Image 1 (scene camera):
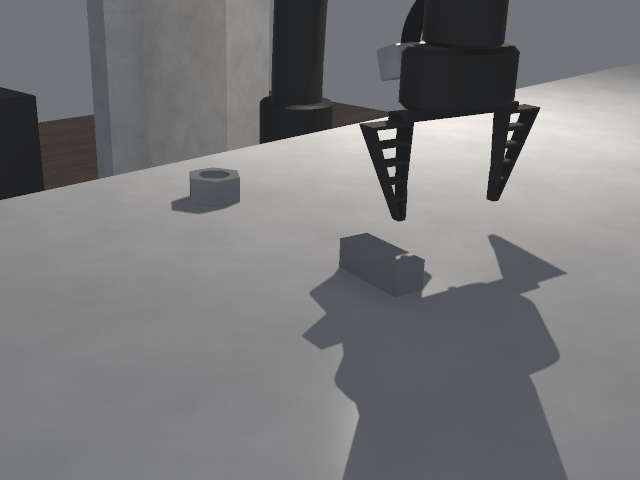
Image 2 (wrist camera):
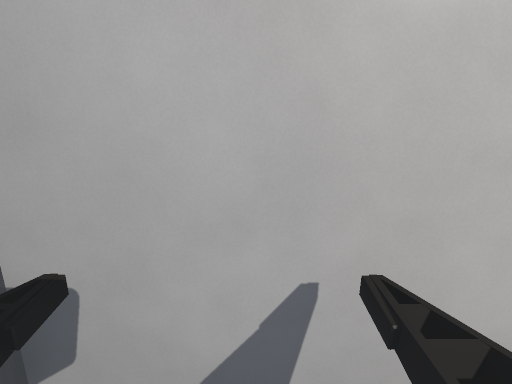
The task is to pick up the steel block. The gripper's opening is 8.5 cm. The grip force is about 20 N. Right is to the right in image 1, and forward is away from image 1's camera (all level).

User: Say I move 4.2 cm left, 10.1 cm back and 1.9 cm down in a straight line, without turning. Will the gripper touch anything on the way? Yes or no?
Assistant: Yes
